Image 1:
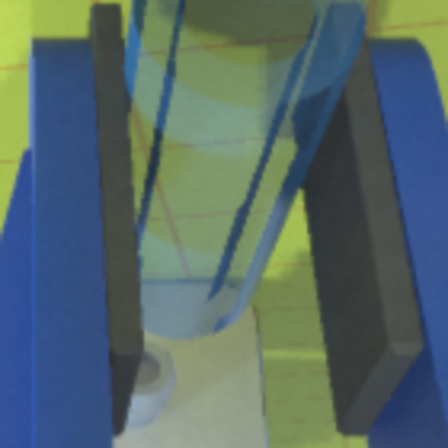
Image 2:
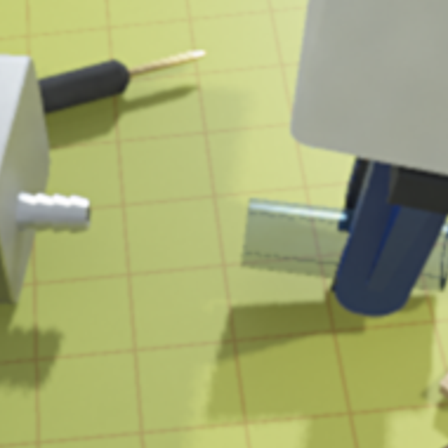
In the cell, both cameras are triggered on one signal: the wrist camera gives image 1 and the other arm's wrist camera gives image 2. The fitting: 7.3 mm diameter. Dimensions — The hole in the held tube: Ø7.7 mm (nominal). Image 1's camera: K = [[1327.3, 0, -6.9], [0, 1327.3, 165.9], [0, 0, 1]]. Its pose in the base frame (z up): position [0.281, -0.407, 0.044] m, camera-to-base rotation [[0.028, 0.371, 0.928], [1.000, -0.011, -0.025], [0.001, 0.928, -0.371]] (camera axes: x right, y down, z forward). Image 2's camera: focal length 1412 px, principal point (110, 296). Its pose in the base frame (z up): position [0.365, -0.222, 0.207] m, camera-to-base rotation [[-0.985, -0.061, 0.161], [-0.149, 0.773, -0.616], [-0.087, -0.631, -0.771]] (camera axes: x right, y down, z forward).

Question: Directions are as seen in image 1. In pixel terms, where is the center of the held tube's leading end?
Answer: (178, 264)
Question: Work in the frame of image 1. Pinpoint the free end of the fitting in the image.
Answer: (142, 367)
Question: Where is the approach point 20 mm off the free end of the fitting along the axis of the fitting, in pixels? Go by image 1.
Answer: (160, 314)
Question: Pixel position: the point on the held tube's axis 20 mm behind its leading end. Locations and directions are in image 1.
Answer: (210, 147)
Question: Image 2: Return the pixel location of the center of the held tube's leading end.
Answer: (245, 232)
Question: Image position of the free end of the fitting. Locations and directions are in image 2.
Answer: (88, 215)
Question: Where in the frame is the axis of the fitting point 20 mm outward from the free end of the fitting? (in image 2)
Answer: (194, 221)
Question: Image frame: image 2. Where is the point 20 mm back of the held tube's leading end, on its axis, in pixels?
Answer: (354, 245)
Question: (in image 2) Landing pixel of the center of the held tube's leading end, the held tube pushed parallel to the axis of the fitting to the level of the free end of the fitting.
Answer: (88, 223)
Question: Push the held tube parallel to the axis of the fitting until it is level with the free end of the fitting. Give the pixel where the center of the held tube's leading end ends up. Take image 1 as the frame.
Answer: (148, 352)
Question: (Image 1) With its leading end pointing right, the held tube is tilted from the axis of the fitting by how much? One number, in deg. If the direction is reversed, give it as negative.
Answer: -1
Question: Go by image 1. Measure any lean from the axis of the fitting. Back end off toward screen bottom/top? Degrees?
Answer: Toward screen top, 5°
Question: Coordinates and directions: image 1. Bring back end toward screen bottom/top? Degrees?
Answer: Toward screen bottom, 5°
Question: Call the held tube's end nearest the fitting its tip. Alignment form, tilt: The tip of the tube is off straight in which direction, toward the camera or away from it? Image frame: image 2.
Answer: The tip is off straight by 4° toward the camera.
